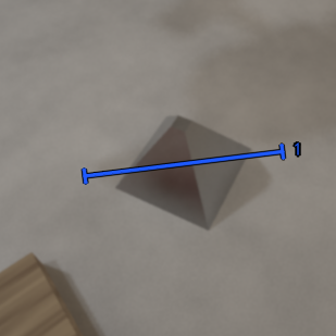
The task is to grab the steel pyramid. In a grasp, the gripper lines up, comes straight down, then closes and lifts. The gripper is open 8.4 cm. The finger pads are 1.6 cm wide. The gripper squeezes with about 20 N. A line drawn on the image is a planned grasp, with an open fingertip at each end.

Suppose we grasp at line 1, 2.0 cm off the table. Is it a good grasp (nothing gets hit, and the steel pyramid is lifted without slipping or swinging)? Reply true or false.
false
